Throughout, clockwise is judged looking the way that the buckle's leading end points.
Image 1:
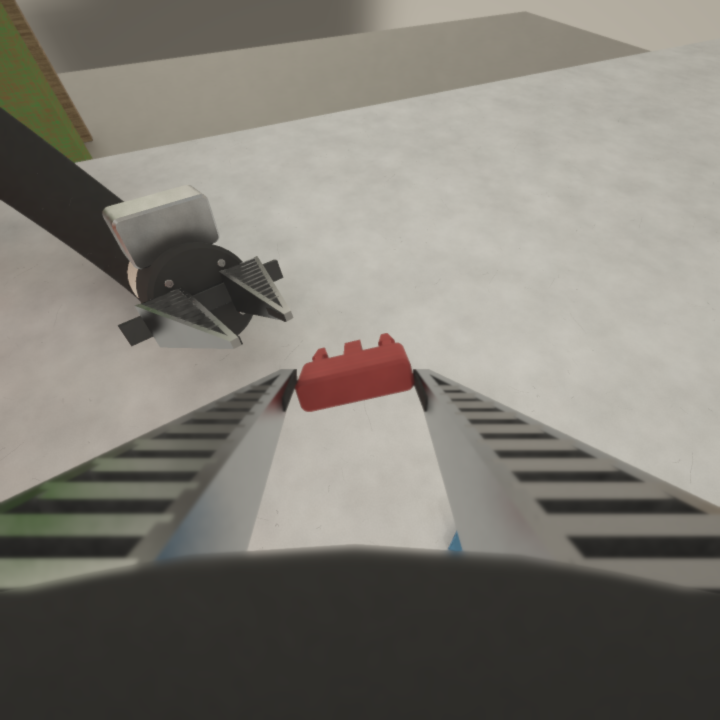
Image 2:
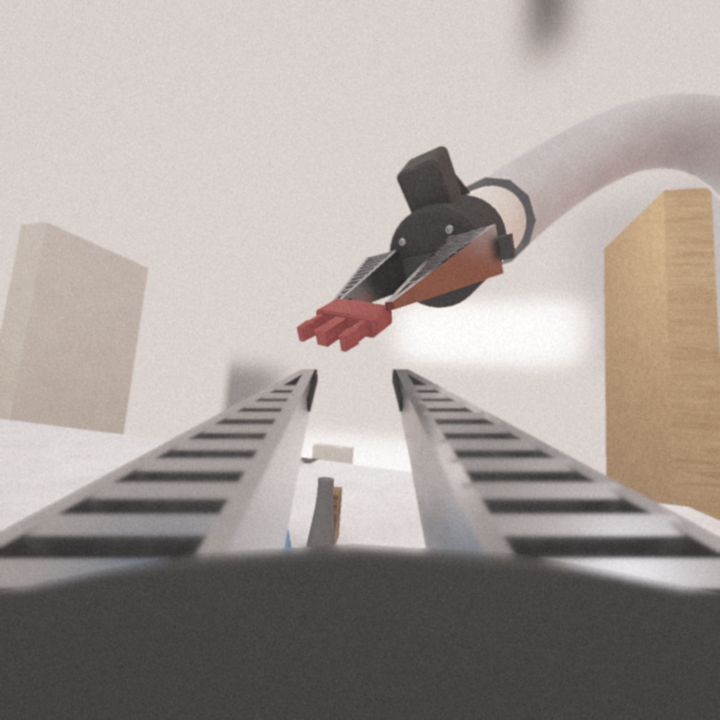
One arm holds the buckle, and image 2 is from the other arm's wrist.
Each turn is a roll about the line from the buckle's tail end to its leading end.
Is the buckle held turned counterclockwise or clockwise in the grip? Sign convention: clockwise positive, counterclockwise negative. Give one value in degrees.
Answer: -14
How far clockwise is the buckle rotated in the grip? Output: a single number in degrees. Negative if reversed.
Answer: -14
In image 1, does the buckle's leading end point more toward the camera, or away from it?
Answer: away
